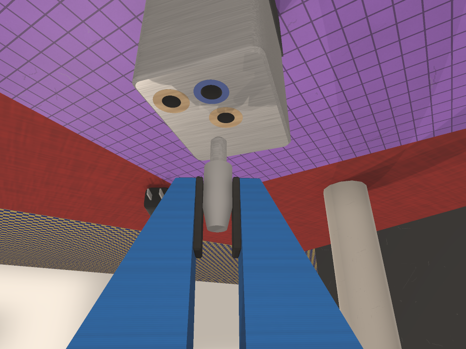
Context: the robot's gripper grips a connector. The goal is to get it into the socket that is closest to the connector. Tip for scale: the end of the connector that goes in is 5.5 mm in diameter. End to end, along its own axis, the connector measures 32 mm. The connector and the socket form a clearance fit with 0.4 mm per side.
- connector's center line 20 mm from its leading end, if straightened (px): (218, 193)
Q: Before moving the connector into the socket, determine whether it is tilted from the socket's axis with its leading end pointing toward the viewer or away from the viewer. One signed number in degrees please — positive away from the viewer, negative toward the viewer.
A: 2
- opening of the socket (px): (225, 117)
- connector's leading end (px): (218, 140)
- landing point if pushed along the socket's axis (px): (218, 118)
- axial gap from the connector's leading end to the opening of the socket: 9.1 mm
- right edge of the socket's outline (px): (234, 118)
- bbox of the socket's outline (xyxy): [217, 112, 234, 123]
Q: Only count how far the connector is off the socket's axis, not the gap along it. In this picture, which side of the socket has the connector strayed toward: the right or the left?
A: It has strayed toward the left.
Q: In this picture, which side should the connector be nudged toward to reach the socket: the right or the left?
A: It should be nudged toward the right.
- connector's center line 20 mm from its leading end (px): (217, 192)
